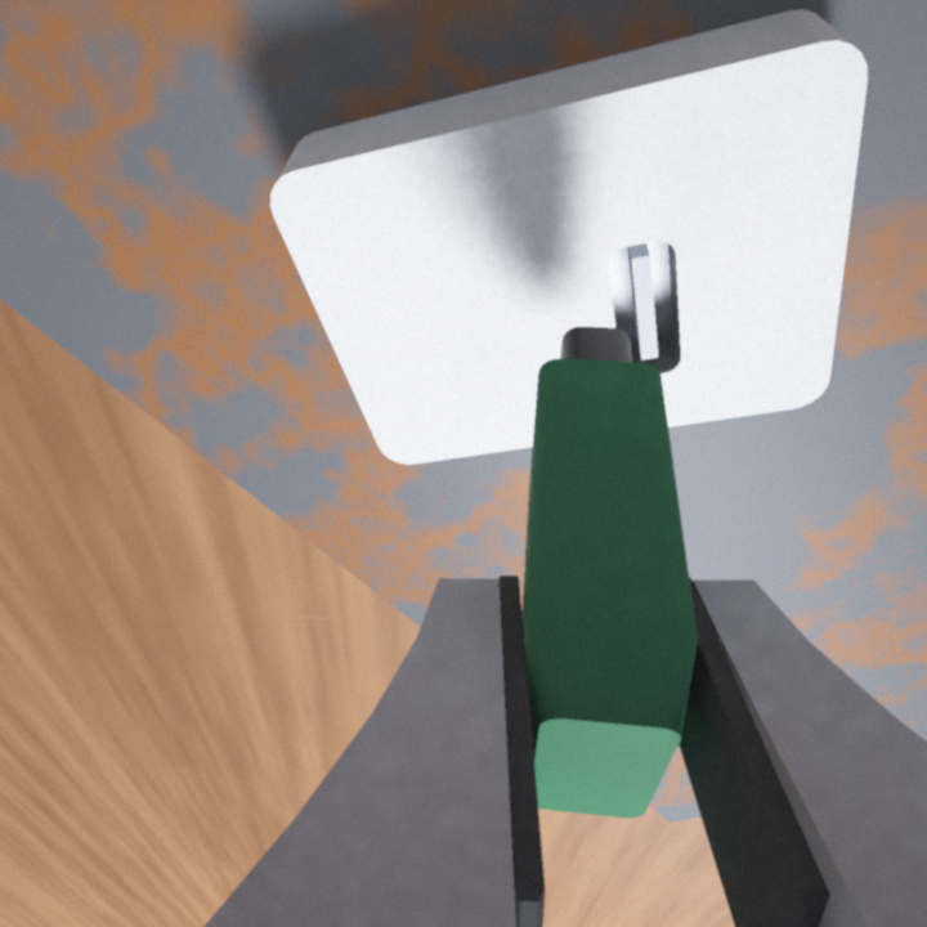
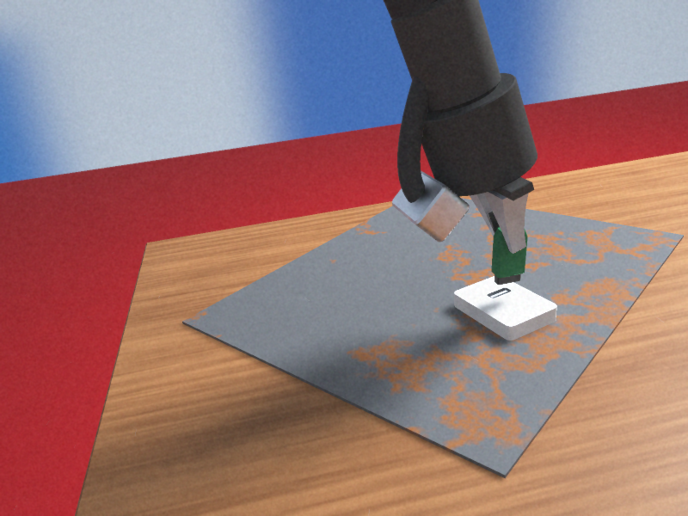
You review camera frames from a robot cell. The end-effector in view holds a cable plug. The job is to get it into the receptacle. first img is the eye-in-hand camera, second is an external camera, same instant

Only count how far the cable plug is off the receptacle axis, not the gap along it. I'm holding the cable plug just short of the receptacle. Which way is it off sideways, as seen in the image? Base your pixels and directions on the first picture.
Left.
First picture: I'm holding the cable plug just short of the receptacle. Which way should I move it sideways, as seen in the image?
Right.
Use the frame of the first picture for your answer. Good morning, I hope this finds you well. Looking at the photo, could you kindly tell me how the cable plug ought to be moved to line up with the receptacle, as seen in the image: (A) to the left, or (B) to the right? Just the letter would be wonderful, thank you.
B
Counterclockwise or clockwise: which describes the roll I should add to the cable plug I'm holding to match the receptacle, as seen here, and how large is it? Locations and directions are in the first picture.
Counterclockwise, 13.6°.
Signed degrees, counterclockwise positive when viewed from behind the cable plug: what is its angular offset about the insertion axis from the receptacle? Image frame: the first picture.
-13.6
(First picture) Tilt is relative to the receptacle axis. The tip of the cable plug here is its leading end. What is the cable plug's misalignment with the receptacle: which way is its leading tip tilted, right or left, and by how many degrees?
Right, 3.2 degrees
